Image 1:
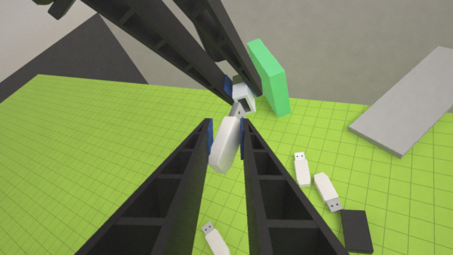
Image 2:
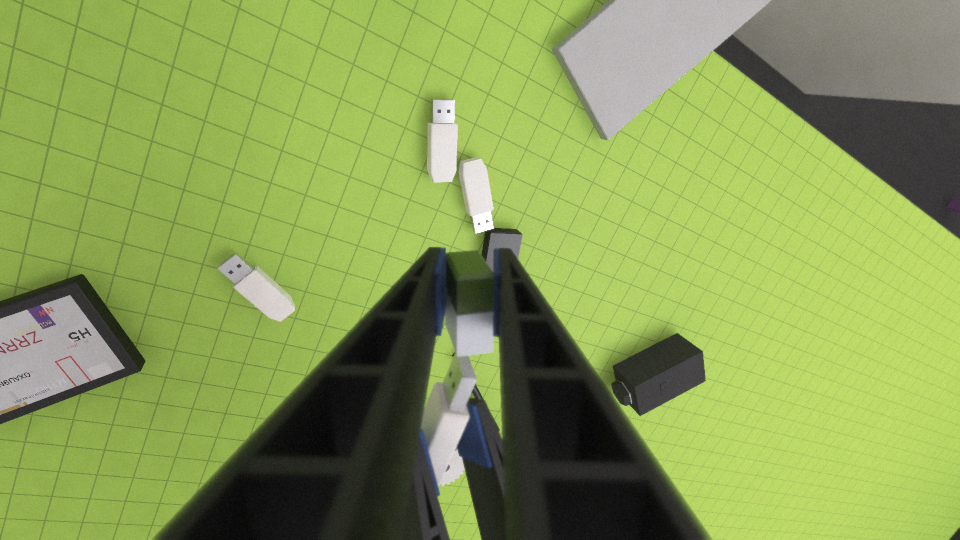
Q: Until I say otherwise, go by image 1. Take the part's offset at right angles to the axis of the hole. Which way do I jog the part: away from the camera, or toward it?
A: away
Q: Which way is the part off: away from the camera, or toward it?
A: toward
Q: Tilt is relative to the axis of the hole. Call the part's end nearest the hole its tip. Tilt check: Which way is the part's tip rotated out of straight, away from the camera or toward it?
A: The tip is rotated 8° toward the camera.
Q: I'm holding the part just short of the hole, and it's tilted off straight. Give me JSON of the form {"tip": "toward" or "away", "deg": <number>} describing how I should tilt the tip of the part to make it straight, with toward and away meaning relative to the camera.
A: {"tip": "away", "deg": 8}
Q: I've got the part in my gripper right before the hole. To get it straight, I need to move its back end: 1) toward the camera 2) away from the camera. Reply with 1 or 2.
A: 1
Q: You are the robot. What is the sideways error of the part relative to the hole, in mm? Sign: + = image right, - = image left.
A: -2.8 mm
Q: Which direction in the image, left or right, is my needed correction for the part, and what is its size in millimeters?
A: Right, 2.8 mm
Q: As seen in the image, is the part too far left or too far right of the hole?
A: Too far left
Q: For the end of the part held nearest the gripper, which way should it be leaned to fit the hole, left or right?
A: right
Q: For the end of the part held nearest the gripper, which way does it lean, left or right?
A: left
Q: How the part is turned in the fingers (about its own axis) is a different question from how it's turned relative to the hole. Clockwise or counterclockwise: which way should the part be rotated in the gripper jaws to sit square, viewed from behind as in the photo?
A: Clockwise
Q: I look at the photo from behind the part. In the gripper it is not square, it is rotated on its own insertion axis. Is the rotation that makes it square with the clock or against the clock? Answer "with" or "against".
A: with
